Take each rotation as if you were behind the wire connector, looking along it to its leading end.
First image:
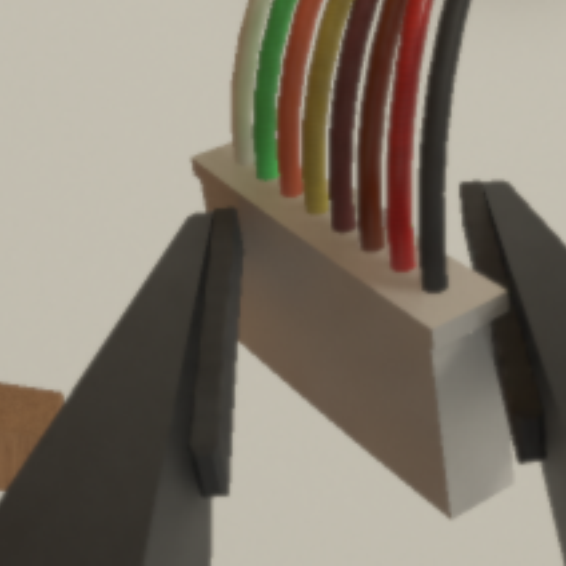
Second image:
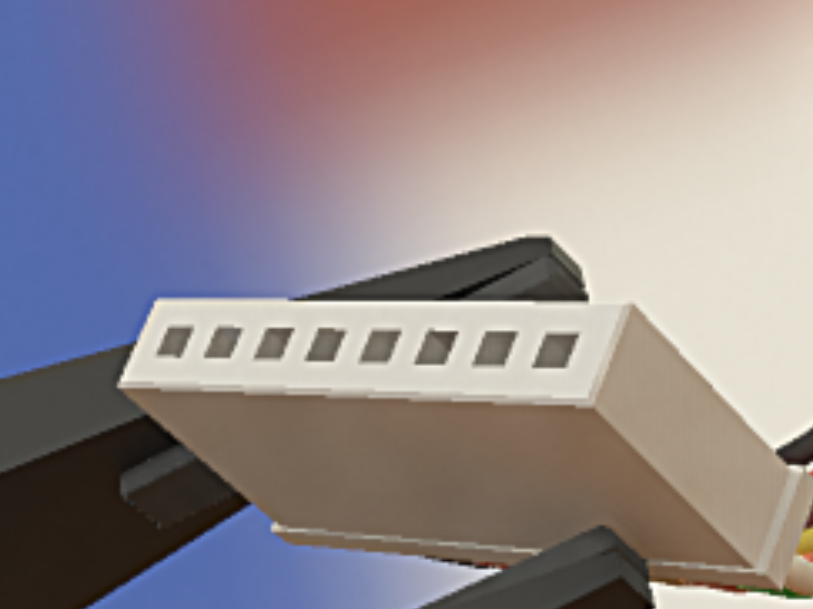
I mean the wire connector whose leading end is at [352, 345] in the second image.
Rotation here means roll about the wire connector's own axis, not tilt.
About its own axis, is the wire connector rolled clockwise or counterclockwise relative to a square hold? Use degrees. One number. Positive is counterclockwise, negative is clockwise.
32
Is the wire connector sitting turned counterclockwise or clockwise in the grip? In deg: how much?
Counterclockwise, 32 deg
